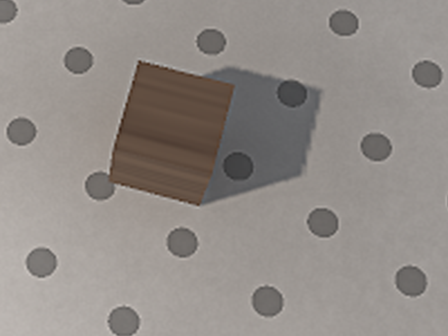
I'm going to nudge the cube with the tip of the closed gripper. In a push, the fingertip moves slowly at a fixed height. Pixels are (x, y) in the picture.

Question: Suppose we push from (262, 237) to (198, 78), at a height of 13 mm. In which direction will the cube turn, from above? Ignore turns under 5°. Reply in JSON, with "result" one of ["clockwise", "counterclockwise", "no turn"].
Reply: {"result": "counterclockwise"}
